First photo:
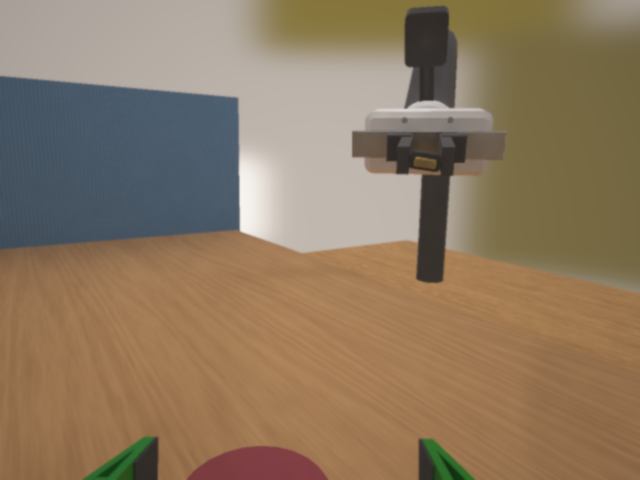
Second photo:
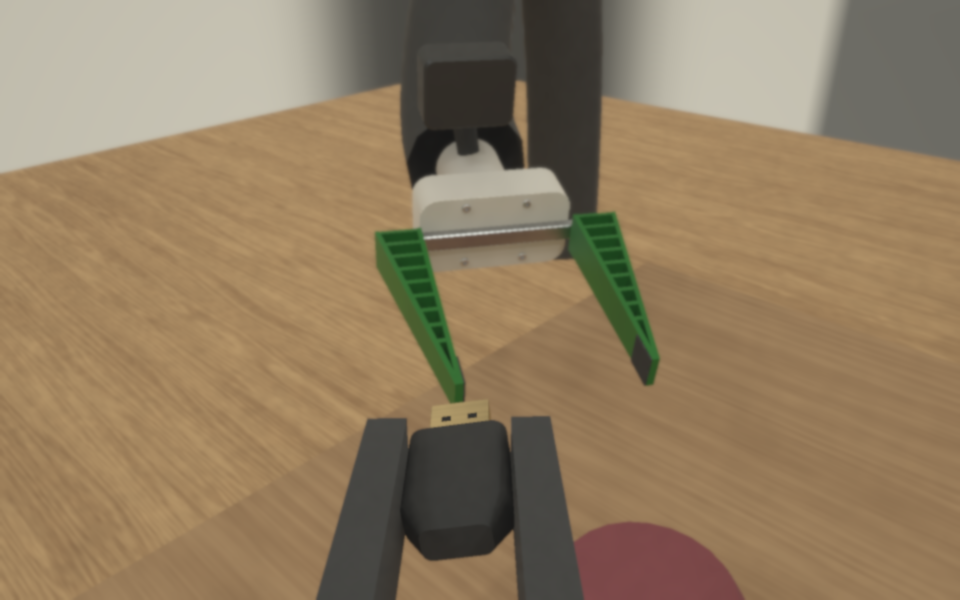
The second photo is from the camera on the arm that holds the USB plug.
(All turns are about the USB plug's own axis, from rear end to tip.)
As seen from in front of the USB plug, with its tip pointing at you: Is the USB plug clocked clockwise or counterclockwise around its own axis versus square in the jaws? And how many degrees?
8° clockwise
